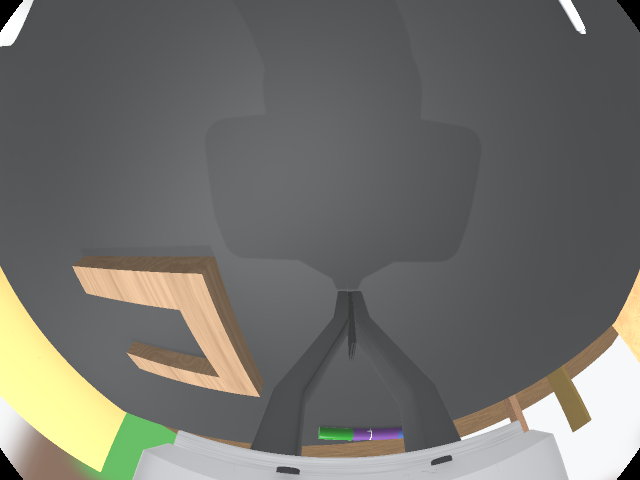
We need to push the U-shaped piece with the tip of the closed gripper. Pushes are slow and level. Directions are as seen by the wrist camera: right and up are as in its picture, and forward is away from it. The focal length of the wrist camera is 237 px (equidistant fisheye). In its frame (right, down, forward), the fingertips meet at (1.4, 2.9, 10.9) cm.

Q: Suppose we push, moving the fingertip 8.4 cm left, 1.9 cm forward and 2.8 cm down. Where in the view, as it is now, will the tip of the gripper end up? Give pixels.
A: (205, 332)

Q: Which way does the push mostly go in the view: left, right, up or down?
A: left

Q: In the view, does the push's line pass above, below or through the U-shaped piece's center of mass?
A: Through it

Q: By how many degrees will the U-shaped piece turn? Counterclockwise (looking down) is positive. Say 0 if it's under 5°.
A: 0
